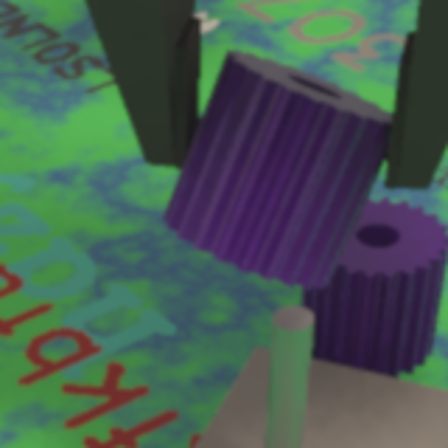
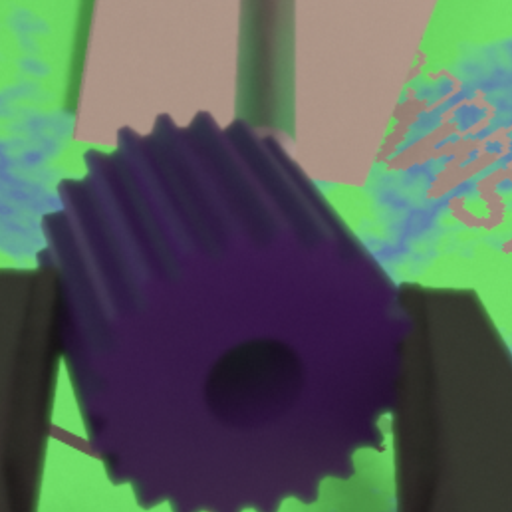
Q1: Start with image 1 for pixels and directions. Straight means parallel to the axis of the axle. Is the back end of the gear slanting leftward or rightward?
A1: It slants rightward.
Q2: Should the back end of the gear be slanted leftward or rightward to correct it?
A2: It should be slanted leftward.
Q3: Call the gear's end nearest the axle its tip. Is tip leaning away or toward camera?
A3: toward
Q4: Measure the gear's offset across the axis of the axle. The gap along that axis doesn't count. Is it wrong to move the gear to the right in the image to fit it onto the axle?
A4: No
